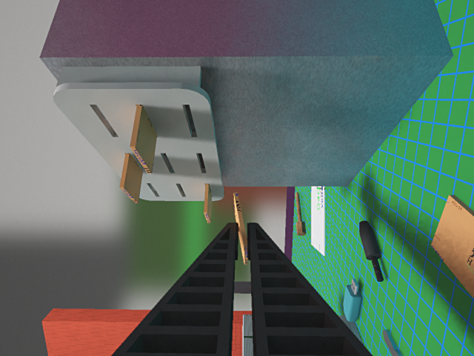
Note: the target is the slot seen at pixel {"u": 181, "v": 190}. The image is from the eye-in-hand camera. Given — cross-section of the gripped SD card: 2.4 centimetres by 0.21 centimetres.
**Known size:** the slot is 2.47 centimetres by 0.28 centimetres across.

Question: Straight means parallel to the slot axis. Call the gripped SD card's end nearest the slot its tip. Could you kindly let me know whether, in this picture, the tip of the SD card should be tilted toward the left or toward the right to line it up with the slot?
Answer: The tip should be tilted toward the right.

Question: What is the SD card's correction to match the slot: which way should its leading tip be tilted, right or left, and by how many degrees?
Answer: Right, 7.9 degrees

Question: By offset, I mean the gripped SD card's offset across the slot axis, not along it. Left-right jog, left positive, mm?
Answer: 35 mm

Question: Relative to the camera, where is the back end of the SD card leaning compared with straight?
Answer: Toward the camera

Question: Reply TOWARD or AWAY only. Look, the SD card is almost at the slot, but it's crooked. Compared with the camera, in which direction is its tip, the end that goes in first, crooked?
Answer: AWAY

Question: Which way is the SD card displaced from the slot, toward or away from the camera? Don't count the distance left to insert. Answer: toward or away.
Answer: toward

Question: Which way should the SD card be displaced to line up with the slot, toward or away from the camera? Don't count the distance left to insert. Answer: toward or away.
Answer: away
